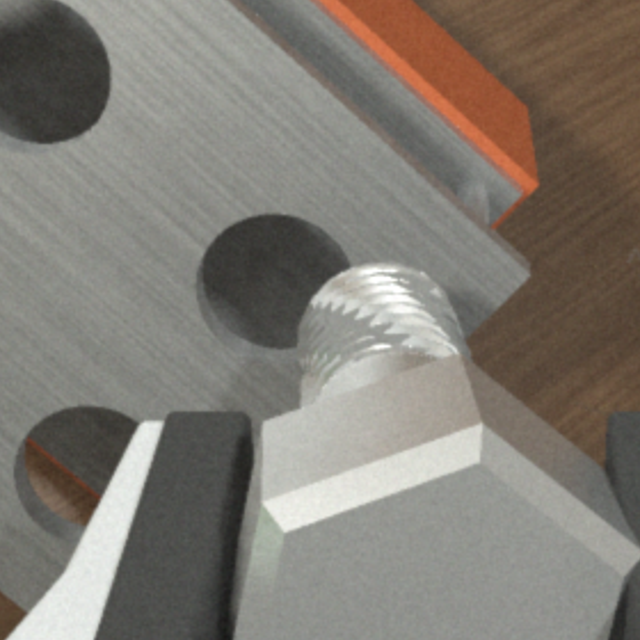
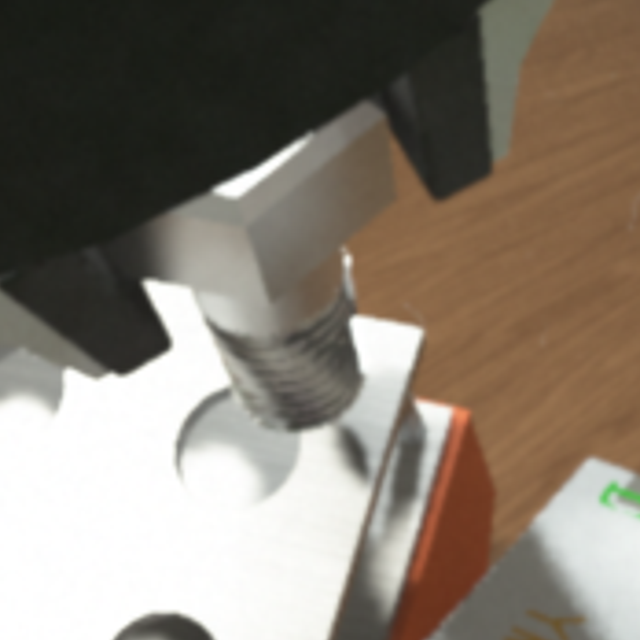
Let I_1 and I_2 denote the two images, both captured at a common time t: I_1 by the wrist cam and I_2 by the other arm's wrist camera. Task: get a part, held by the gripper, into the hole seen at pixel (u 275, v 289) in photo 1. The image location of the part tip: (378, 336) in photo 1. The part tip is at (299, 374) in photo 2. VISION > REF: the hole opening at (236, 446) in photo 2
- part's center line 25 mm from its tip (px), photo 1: (395, 427)
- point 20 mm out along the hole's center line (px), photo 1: (253, 354)
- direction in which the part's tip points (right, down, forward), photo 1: [-0.14, -0.19, 0.97]
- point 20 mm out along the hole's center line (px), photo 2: (193, 397)
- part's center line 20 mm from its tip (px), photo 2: (277, 301)
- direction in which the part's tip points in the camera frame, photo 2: [0.09, 0.34, 0.94]
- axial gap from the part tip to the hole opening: 12.5 mm
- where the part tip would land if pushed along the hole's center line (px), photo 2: (320, 406)
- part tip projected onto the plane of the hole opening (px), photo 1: (384, 297)
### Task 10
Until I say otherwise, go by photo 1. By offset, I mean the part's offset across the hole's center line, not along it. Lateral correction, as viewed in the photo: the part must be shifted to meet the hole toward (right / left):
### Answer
Left
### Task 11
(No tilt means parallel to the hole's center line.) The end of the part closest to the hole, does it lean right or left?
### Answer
It leans left.
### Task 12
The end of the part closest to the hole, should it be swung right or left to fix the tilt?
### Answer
It should be swung right.
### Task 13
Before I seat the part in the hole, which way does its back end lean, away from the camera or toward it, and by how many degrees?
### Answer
Toward the camera, by 3 degrees.
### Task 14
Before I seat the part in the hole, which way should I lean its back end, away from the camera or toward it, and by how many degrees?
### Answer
Away from the camera, by 3 degrees.
